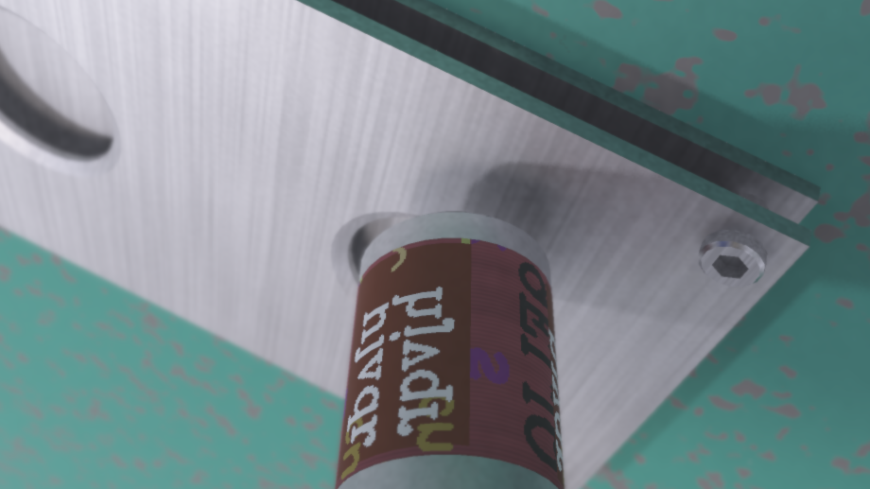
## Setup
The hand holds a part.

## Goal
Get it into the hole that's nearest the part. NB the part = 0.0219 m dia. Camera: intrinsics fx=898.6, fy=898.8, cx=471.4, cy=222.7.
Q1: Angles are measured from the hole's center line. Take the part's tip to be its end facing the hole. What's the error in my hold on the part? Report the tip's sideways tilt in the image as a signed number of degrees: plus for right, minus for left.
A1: -20°
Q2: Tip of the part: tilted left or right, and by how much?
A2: Left by 20°
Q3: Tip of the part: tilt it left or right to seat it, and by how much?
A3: Right by 20°
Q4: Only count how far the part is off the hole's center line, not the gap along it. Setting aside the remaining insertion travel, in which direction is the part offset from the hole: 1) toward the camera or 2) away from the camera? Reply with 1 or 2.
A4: 1
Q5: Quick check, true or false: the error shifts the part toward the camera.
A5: True
